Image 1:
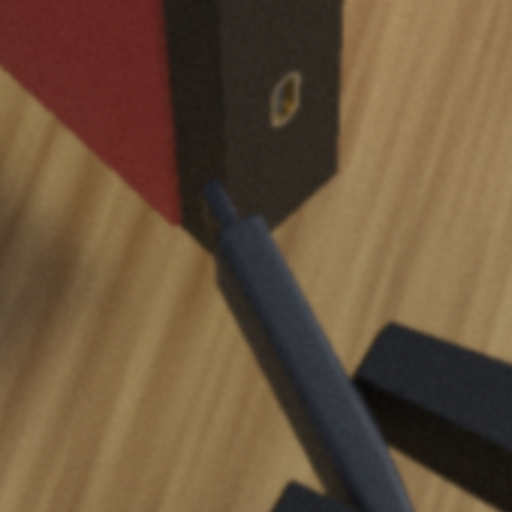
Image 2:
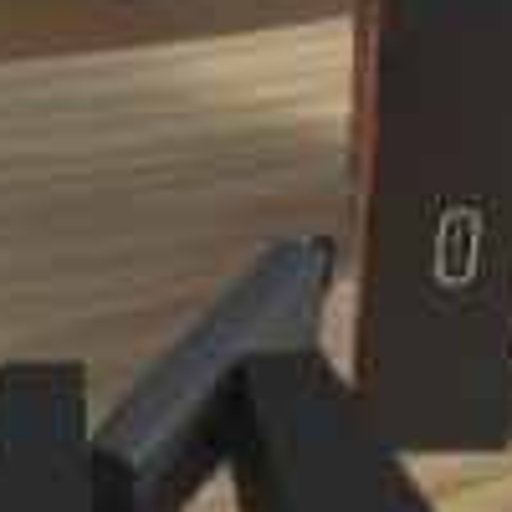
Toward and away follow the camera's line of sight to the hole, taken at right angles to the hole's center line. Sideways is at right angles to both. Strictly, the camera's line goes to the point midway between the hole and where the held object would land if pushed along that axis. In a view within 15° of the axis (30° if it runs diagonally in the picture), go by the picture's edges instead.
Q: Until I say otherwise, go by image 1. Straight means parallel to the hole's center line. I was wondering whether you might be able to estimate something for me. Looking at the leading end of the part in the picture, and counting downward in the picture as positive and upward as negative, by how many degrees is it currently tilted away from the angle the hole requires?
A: -17°
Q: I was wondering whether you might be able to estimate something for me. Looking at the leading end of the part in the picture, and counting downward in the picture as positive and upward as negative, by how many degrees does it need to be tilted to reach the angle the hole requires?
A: +17°
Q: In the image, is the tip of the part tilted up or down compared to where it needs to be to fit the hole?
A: up
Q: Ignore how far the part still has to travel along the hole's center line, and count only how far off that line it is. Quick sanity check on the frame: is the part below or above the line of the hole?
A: Below
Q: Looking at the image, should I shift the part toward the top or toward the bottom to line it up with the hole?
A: Shift it toward the top of the image.
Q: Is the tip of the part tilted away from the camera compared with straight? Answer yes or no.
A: yes
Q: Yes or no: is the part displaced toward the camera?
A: Yes
